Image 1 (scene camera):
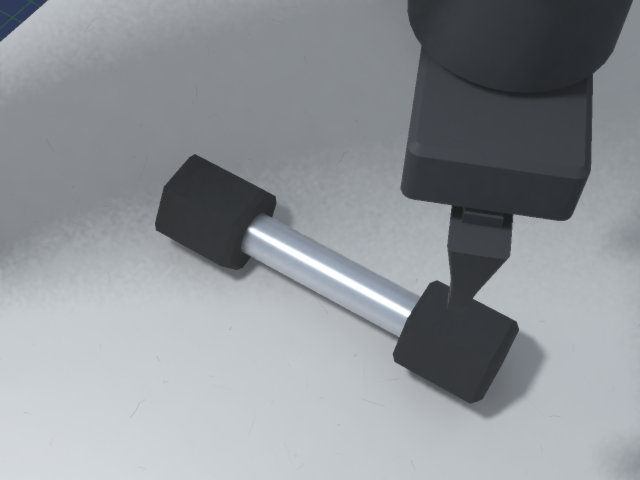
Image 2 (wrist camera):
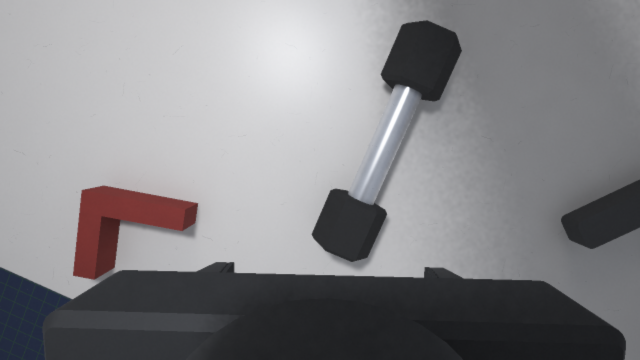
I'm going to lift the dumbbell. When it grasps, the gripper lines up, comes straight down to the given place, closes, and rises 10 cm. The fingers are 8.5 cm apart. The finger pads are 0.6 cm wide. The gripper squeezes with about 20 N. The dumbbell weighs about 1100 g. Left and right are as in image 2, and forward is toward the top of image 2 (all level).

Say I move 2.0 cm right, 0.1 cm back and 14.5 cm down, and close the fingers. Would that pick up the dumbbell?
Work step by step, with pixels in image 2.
Open fingertips: (303, 207) and (403, 209)
Their height above the table: 2.9 cm
Way in: clear.
The fingers overlap it by 1.8 cm from their tips.
They meet a corner or a slope.
That's too steep for friction to hold.
Answer: No.

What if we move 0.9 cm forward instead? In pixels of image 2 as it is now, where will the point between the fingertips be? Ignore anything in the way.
(328, 251)

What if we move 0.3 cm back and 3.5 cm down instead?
(329, 251)
